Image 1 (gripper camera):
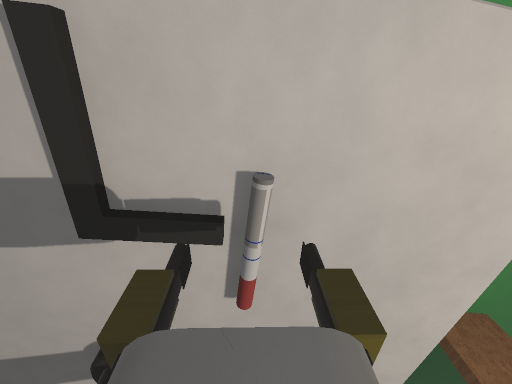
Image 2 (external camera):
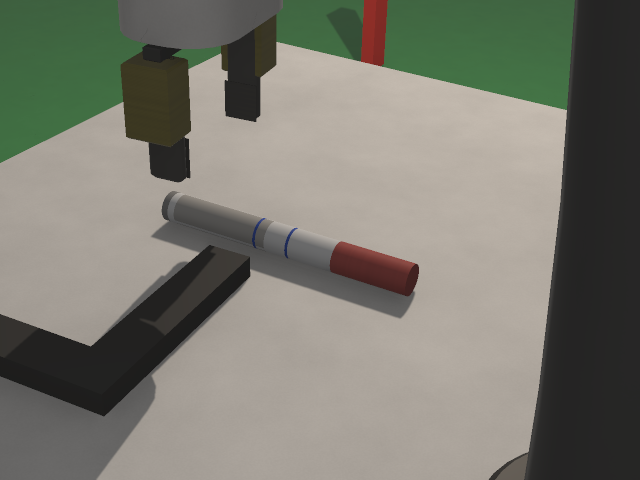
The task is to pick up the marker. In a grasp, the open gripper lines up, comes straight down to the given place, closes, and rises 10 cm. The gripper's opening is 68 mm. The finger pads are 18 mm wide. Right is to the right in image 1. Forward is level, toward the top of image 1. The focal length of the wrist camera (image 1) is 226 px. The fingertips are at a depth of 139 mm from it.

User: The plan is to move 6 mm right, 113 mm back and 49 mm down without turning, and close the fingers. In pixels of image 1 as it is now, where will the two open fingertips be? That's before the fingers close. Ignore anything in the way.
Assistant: (221, 304) and (287, 304)

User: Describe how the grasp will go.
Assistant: It's held firmly, and lifts cleanly.
